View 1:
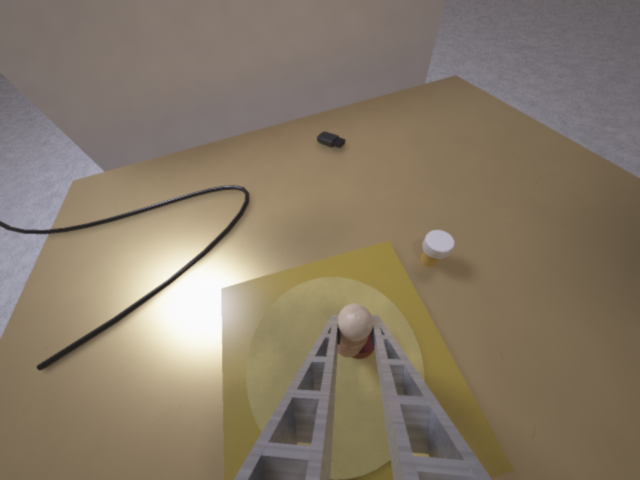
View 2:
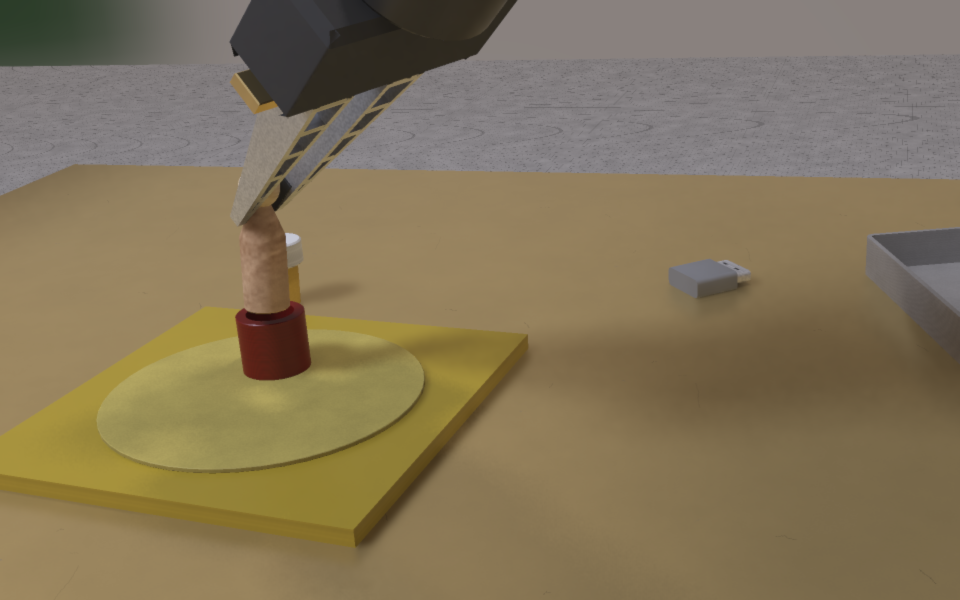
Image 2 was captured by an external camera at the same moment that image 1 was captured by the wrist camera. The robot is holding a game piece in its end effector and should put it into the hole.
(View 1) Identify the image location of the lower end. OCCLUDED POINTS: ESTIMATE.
(347, 341)

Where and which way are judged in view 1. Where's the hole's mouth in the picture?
(358, 330)

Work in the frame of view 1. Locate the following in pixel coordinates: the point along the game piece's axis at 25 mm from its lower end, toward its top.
(350, 334)

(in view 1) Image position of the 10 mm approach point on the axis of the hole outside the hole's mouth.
(359, 327)

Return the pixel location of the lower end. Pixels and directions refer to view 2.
(267, 306)

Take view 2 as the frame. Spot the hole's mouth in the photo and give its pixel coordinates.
(269, 312)

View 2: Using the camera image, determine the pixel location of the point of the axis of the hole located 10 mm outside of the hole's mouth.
(267, 292)

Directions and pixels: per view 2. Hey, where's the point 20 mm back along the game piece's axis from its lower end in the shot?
(264, 265)

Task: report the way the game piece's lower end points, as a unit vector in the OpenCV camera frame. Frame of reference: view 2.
[0.01, 0.95, 0.31]

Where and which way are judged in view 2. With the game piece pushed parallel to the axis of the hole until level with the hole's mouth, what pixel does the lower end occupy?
(269, 322)

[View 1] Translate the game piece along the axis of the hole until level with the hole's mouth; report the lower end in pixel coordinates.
(347, 343)

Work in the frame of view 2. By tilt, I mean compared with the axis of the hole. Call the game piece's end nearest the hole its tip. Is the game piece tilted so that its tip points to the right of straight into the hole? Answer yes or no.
no

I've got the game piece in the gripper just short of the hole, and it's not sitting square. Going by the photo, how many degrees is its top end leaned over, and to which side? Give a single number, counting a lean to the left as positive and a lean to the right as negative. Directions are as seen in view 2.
-4°

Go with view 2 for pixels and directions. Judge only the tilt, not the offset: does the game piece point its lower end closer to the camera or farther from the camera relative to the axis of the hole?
closer

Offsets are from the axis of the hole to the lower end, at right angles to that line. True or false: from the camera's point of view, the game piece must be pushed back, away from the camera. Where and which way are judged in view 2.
True

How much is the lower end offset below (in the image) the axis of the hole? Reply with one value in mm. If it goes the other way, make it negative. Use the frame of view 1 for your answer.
9.6
